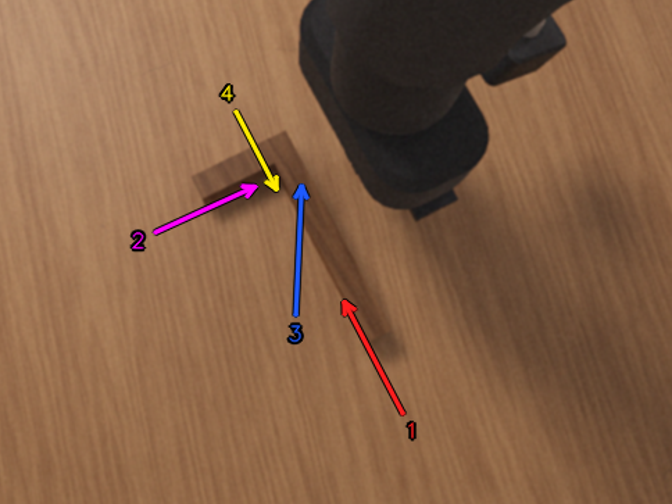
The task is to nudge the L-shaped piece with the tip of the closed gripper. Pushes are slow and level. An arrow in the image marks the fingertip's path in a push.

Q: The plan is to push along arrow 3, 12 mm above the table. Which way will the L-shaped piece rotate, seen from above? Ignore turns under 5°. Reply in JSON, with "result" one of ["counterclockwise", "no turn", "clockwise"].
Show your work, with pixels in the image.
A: The push goes from (295, 314) to (301, 186).
In the image, it goes mostly up.
The center of mass is at (300, 219).
The push's line passes through the center of mass.
Pushing up, through the center of mass, slides it with almost no turn.
Answer: {"result": "no turn"}
